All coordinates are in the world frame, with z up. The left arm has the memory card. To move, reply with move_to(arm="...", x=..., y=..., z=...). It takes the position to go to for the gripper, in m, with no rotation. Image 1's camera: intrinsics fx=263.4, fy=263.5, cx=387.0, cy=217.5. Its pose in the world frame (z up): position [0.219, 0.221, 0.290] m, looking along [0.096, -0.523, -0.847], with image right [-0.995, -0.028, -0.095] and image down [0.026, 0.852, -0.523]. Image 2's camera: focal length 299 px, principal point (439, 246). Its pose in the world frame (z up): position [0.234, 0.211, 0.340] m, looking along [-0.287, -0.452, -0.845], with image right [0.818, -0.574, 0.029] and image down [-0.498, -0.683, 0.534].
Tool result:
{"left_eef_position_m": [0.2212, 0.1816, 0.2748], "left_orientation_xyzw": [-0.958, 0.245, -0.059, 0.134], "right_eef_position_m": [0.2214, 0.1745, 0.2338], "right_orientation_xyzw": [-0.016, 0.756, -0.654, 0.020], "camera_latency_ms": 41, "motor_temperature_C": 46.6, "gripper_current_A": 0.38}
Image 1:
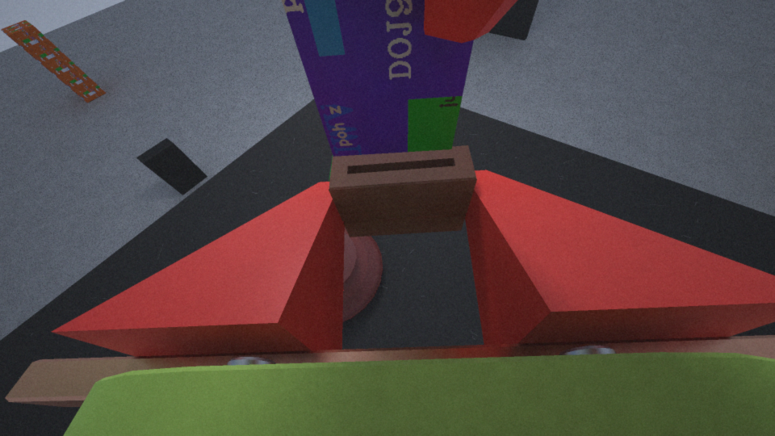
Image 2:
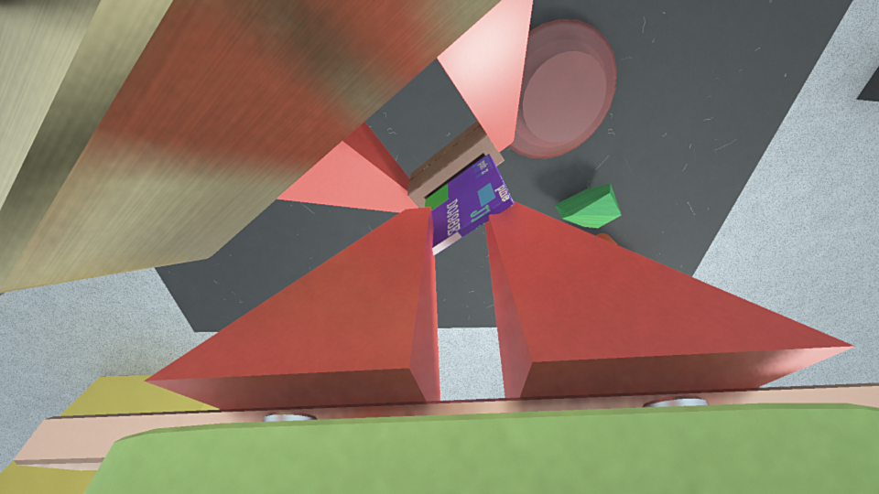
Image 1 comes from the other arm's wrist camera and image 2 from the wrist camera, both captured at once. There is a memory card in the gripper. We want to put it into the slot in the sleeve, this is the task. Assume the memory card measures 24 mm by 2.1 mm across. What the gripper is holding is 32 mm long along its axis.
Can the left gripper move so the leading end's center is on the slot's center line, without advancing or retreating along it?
move_to(arm="left", x=0.2197, y=0.1805, z=0.2748)
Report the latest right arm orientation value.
[-0.016, 0.756, -0.654, 0.020]
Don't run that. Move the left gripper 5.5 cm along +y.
move_to(arm="left", x=0.2212, y=0.2366, z=0.2748)
